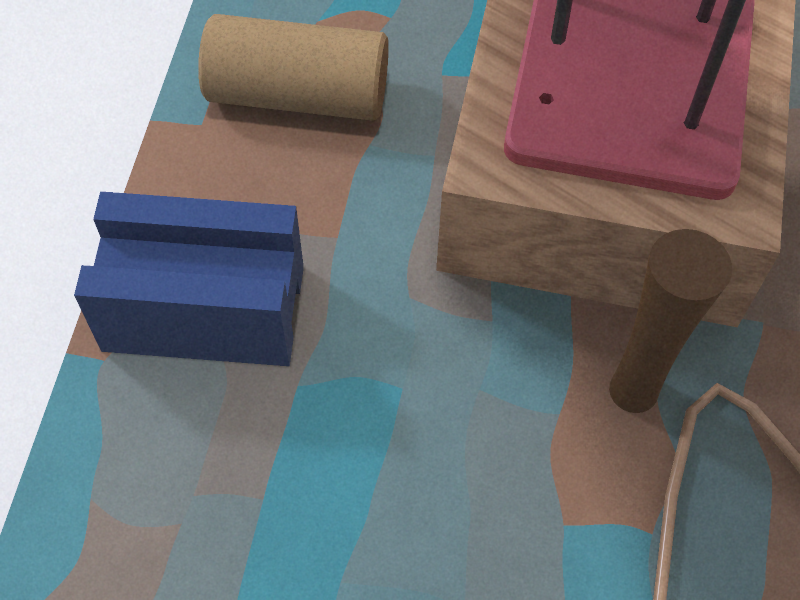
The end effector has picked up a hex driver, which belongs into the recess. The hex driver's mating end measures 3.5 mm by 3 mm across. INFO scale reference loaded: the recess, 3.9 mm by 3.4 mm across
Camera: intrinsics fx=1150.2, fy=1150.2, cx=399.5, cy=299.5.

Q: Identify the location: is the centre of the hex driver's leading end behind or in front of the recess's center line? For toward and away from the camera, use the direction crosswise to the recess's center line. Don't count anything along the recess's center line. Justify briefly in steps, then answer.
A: Tip at [557, 40], recess at [546, 98]
Gap along the axis ≈ 20.3 mm
Pushed straight in, it lands at [547, 96]
Its miss has a component of 2.7 px away from the viewer
Scale that way ≈ 3.14 px/mm
Offset = 2.7 / 3.14 = 0.9 mm
Answer: behind

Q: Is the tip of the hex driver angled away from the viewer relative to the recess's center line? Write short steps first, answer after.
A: Tip at [557, 40]
10 mm back along its center line: [563, 8]
If it were straight, that would be at [563, 10]
The difference has a component of 1.7 px away from the viewer
At about 3.29 px/mm, that's 1.7 / 3.29 = 0.5 mm
Its upper end leans asin(0.5 / 10) = 3° that way, so its tip points toward the viewer
Answer: no

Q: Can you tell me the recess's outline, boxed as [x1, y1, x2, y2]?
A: [539, 93, 553, 104]

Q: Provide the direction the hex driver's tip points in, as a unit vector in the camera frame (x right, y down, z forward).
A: [-0.01, 0.53, 0.85]

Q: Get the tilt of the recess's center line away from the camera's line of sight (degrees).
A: 40°

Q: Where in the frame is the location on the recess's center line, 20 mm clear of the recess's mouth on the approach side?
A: [556, 43]

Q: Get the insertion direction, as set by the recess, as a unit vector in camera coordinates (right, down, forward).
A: [-0.01, 0.49, 0.87]
